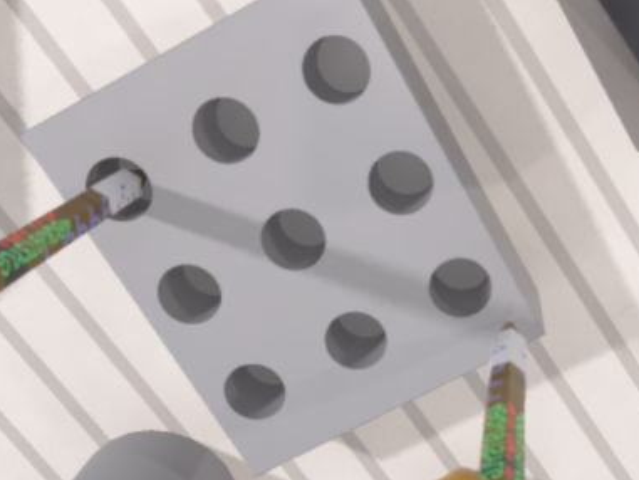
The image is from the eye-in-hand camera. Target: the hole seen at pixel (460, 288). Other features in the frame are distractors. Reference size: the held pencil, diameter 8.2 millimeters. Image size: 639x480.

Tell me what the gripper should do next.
Tilt the held pencil's rear end 3° right, pivoting on its leading end. Shift the held pencil 0.0117 m left and 0.0081 m to the near side. Then slide it straight in.
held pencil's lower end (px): (509, 320)
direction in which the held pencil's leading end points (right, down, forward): [0.02, -0.29, 0.96]
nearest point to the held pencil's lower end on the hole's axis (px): (460, 289)
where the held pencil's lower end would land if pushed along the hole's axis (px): (509, 319)
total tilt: 3°
